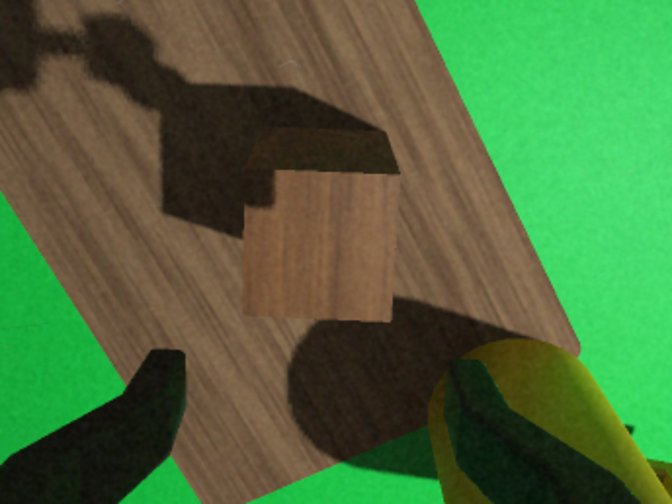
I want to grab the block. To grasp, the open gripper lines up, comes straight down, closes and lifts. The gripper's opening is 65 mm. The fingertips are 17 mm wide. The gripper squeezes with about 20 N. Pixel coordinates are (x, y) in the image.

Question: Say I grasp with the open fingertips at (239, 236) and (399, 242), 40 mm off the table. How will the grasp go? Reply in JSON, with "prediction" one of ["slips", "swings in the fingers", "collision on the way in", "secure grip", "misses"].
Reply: {"prediction": "secure grip"}
